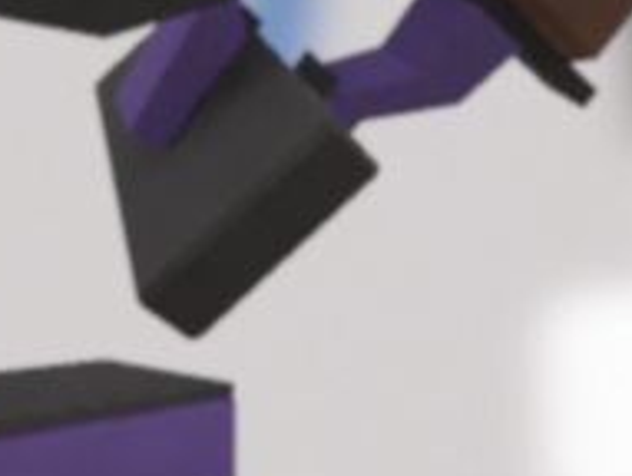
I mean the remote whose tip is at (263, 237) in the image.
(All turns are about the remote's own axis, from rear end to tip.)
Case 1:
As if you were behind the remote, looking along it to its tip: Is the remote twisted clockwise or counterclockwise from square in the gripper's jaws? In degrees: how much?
Counterclockwise, 11°
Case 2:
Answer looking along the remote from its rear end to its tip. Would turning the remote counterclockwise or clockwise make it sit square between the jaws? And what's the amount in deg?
Clockwise, 11°
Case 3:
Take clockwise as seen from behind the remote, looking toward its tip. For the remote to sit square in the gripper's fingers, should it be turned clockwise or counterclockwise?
Clockwise
